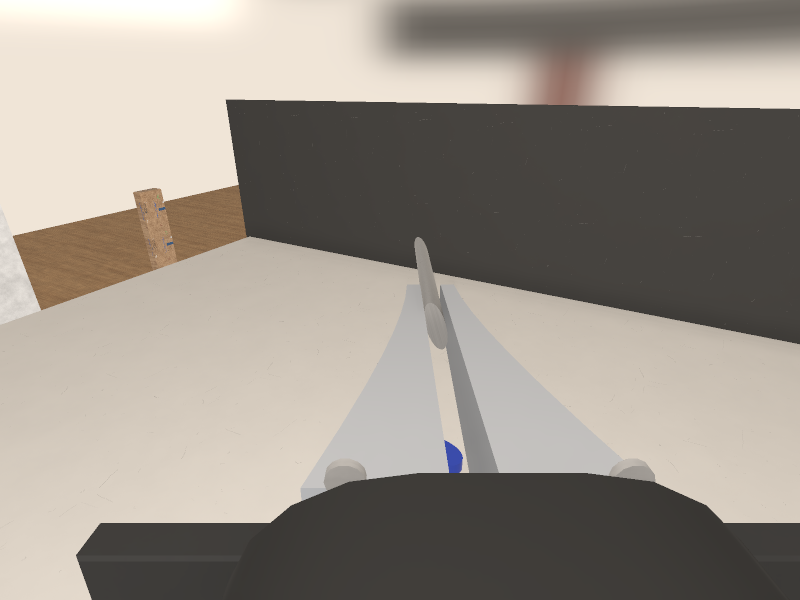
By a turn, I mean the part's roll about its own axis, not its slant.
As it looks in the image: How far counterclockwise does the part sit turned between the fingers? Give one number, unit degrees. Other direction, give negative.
17
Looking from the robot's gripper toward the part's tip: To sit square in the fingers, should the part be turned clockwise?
yes
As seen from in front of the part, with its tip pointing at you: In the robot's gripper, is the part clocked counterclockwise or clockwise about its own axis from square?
clockwise
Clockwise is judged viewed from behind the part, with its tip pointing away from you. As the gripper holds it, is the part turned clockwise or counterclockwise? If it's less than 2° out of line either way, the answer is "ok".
counterclockwise
